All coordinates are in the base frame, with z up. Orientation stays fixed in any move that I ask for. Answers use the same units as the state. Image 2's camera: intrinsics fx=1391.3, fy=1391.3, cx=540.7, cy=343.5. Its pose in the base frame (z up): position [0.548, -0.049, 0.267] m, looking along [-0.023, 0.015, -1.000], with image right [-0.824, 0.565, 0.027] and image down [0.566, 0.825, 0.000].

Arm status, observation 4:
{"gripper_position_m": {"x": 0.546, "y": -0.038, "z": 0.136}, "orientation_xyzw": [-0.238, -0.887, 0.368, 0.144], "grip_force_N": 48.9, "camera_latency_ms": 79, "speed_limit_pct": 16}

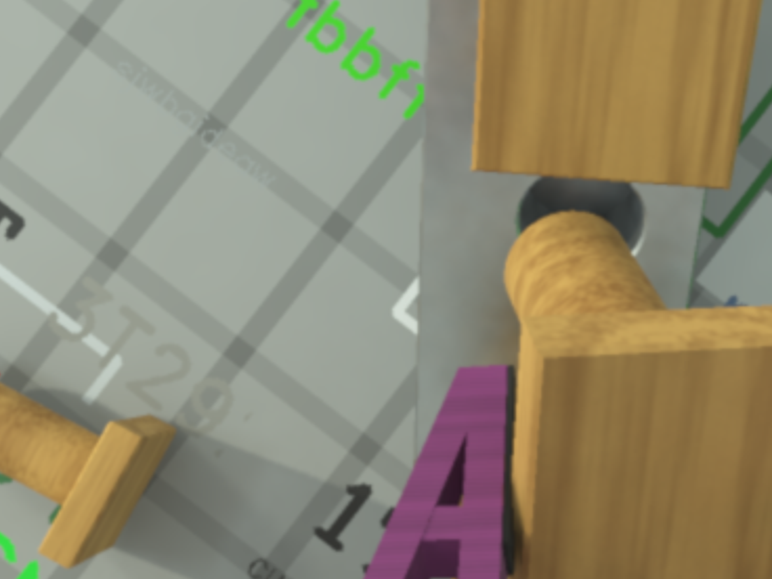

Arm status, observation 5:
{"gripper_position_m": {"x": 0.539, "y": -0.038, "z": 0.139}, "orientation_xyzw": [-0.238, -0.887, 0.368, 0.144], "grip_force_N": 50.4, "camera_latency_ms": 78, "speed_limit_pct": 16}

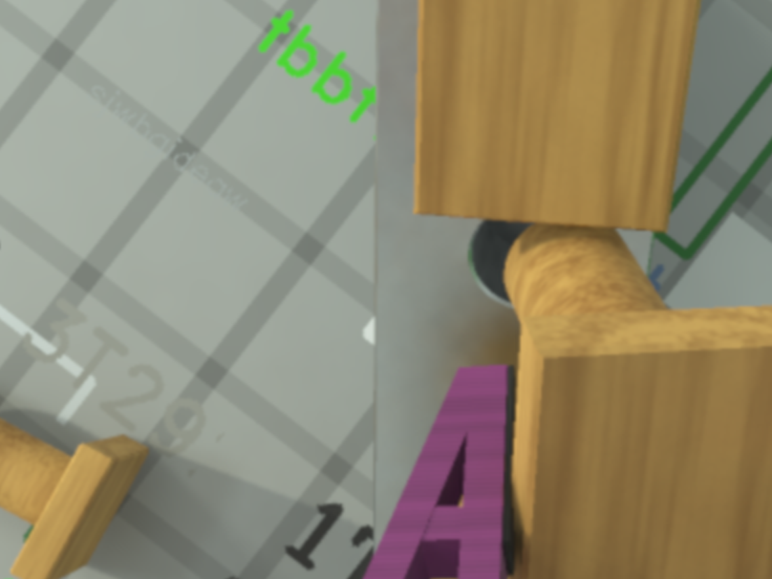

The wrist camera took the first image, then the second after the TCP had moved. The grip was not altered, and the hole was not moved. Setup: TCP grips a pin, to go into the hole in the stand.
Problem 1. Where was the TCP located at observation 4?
{"x": 0.546, "y": -0.038, "z": 0.136}
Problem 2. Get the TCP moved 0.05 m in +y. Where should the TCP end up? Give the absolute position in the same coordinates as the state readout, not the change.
{"x": 0.539, "y": 0.012, "z": 0.139}
